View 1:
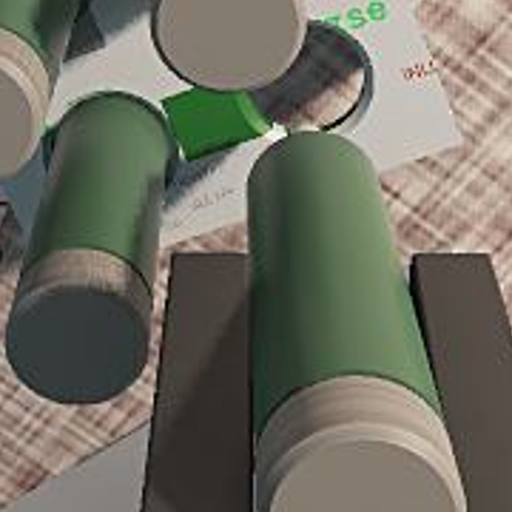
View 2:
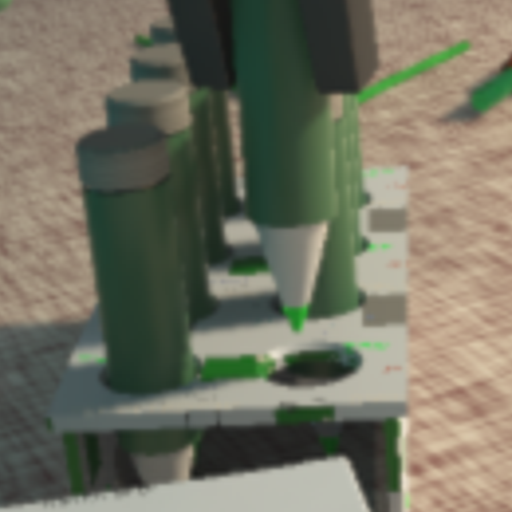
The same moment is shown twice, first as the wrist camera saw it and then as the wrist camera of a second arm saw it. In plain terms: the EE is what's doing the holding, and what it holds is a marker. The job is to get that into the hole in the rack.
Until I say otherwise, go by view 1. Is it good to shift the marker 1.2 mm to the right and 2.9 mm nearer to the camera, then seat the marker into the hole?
No. Tilt the marker's tail end 5 degrees further from the camera, pivoting on its leading end. Then make that move, and push it straight in.
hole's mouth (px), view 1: [304, 84]
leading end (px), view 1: [302, 125]
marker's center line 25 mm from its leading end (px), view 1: [312, 193]
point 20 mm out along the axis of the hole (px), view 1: [311, 140]
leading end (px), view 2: [297, 331]
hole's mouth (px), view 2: [309, 363]
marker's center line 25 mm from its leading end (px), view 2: [290, 216]
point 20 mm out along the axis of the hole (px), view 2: [302, 276]
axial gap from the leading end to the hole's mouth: 8.9 mm
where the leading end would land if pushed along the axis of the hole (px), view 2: [300, 369]
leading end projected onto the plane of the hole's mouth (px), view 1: [299, 101]
